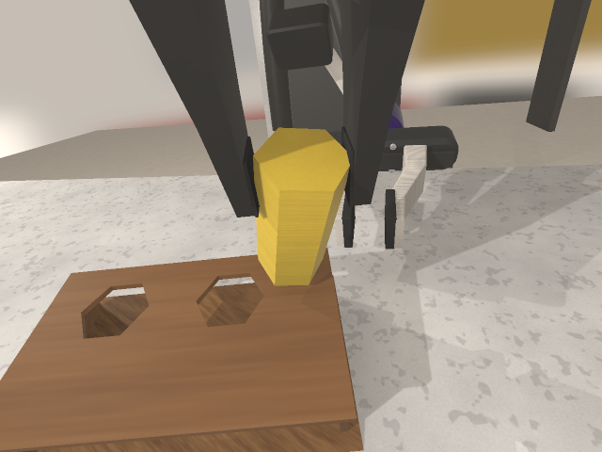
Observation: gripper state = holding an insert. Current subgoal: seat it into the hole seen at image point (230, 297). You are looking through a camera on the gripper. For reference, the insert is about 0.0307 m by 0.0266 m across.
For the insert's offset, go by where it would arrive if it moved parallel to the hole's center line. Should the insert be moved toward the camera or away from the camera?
toward the camera
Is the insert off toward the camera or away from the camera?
away from the camera
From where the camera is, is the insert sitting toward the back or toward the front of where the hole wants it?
back
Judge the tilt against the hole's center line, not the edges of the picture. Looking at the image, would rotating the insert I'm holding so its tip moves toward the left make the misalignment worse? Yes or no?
Yes
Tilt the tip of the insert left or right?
Right
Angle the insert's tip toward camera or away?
toward
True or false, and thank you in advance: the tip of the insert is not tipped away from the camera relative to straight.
False
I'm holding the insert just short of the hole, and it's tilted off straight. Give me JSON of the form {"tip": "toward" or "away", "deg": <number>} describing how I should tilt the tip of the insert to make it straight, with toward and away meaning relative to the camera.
{"tip": "toward", "deg": 16.3}
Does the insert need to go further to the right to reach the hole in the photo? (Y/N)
N
